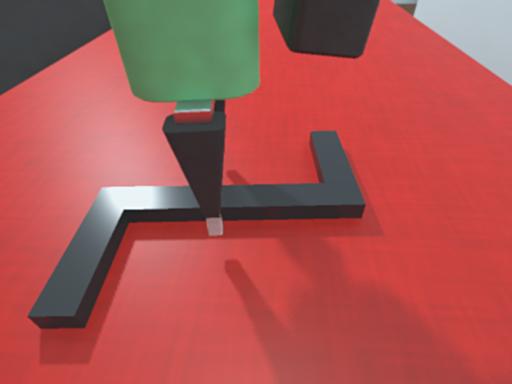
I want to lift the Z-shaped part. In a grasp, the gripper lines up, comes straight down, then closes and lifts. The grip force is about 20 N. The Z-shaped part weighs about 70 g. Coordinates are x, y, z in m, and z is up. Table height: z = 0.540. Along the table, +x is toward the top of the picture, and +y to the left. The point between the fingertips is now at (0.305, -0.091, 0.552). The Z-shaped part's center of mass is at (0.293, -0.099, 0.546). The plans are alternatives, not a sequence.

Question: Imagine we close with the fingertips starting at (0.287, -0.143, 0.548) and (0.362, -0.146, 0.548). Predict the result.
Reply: A finger hits the Z-shaped part on the way in.

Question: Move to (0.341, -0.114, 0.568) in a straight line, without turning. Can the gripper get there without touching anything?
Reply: Yes

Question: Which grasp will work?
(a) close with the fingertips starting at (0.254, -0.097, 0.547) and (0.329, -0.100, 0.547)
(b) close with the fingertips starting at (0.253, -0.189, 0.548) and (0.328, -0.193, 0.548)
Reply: (a)

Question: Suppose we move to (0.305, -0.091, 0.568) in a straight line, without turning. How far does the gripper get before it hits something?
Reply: All the way

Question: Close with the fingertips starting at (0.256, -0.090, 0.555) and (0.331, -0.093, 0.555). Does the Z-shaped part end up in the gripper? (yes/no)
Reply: no

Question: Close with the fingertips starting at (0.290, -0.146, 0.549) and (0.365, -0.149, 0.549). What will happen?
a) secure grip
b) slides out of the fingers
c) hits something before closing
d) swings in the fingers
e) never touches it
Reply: c
